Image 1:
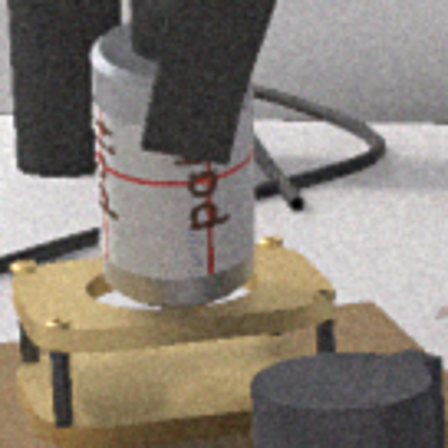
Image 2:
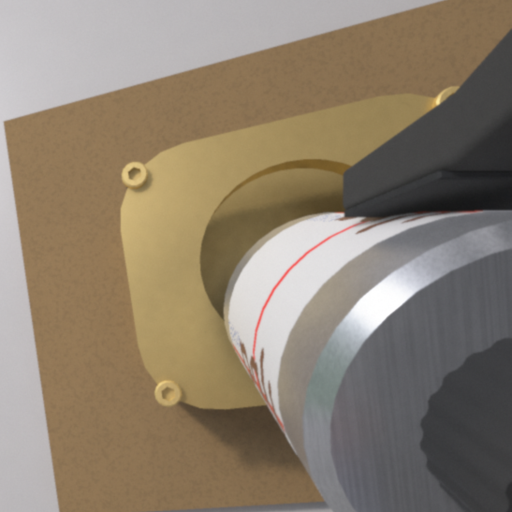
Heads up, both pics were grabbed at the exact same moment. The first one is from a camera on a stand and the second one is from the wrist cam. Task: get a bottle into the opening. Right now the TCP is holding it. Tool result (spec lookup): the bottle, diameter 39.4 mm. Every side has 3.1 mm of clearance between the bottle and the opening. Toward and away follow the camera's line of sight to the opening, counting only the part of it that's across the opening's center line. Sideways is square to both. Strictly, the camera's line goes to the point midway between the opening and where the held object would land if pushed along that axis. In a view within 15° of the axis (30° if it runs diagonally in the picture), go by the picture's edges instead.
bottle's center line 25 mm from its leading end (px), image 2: (365, 330)
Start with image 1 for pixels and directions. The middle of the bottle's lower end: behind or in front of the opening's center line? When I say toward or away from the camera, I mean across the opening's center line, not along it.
in front
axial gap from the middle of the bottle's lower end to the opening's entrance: 6 mm
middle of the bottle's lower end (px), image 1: (179, 272)
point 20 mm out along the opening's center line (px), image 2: (334, 238)
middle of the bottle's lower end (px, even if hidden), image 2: (317, 304)
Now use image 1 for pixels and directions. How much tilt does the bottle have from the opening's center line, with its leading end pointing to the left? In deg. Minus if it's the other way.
+1
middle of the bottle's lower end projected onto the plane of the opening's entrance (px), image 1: (180, 295)
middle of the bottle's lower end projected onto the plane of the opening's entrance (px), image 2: (308, 306)
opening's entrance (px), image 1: (172, 283)
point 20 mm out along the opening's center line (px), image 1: (169, 209)
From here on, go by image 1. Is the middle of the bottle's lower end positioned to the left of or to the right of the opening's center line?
right
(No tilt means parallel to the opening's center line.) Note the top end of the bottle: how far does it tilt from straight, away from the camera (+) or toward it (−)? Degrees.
-15°
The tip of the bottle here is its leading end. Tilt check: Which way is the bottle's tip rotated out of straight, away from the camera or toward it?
The tip is rotated 15° away from the camera.
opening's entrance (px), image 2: (302, 256)
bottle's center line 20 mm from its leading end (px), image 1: (177, 204)
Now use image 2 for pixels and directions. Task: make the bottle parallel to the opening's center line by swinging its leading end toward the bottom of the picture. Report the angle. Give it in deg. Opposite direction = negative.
+14
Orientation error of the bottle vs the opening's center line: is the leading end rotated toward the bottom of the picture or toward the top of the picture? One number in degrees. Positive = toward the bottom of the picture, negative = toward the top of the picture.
-14
